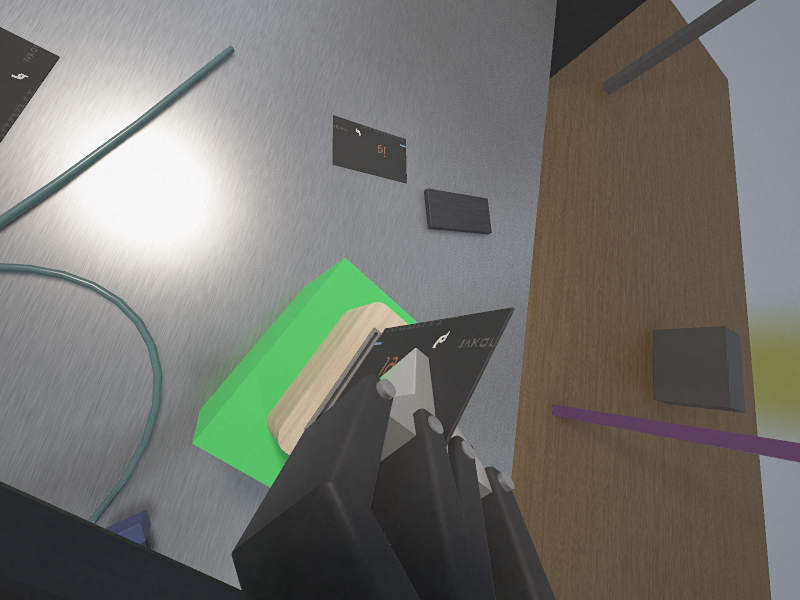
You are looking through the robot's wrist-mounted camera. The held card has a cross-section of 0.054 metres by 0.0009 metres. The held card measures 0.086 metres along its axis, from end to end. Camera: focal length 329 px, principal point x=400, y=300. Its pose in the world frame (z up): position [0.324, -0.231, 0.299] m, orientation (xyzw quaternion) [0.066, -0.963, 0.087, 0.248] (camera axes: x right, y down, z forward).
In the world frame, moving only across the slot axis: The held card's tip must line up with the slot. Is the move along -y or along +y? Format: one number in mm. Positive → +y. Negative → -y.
2.3
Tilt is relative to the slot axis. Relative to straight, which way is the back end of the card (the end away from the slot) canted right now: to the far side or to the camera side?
Camera side
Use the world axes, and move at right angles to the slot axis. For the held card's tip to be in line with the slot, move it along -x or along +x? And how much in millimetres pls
2.4 mm +x
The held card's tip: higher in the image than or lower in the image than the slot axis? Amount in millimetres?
2.6 mm higher
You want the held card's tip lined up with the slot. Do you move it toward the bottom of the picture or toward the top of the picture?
Down
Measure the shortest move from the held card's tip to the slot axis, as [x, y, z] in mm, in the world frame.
[2.4, 2.3, 0.0]
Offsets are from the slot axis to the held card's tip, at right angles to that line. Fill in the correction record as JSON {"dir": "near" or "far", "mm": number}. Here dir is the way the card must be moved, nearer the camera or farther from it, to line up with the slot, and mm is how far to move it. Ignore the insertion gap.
{"dir": "near", "mm": 2.2}
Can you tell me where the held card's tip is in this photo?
x=355, y=373
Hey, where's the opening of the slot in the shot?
x=346, y=377
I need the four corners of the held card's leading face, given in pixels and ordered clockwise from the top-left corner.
x=383, y=330, x=385, y=331, x=323, y=423, x=321, y=421
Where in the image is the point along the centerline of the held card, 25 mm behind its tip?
x=375, y=377
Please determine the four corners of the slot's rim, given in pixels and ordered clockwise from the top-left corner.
x=375, y=332, x=377, y=334, x=313, y=429, x=310, y=427
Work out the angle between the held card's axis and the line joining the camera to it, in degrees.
20
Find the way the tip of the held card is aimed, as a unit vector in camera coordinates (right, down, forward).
[-0.45, 0.14, 0.88]
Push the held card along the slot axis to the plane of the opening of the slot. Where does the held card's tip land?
x=351, y=373
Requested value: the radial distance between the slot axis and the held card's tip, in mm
3.4
